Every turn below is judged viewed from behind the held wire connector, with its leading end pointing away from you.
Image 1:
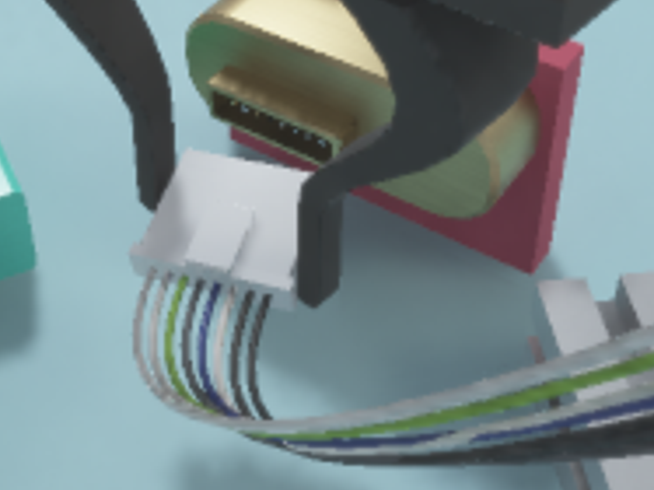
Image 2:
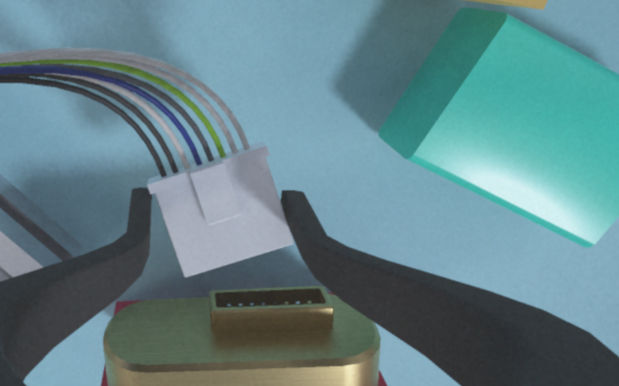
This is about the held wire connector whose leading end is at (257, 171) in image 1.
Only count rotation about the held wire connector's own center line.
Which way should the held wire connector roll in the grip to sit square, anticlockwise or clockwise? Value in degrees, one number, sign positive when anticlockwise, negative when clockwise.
2.5
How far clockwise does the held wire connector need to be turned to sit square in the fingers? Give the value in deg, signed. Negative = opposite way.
-2.5
